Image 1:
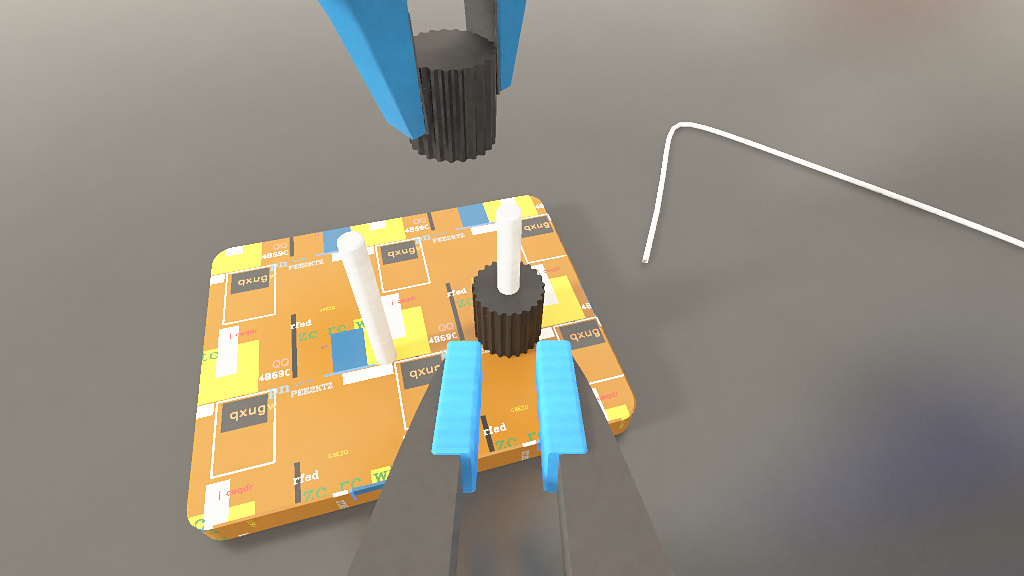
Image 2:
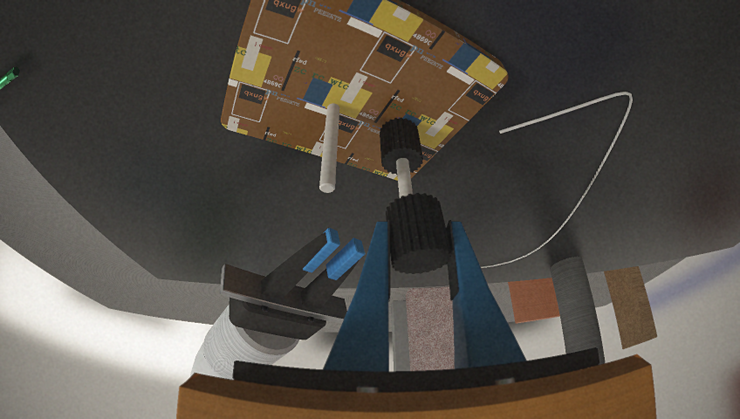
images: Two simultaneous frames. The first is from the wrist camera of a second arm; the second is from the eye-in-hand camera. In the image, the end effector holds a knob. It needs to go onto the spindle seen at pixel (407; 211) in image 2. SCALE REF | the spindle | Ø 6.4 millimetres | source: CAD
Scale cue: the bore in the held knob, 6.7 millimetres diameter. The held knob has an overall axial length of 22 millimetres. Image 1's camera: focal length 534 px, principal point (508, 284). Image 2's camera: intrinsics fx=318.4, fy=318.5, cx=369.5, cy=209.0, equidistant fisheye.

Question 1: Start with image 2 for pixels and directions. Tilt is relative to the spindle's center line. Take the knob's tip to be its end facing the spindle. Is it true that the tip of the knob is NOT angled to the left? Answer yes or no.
no
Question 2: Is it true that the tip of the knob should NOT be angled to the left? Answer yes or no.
yes
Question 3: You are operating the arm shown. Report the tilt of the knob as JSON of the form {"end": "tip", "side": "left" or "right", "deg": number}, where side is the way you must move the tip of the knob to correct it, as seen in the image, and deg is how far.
{"end": "tip", "side": "right", "deg": 3.0}
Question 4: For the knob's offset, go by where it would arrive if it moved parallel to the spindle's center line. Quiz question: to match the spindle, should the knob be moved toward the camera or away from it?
Away from it
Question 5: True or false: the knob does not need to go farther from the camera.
False
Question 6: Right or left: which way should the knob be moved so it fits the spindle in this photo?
left
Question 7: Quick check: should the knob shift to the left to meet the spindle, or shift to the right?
It should shift to the left.
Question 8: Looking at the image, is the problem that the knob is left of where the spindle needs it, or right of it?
It's right of it.
